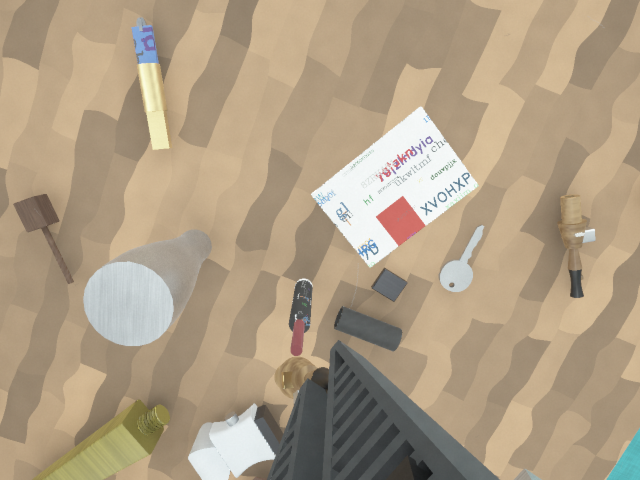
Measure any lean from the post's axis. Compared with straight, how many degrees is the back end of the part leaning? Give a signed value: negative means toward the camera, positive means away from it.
-30°
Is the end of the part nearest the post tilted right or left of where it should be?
left
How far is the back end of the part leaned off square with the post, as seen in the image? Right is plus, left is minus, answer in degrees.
16°
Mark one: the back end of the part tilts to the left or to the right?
right
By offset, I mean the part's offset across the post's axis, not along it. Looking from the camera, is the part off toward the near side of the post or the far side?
Far side
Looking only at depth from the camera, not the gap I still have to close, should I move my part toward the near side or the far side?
Toward the near side.
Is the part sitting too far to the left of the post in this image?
Yes
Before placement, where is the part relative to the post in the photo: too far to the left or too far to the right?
It's too far to the left.
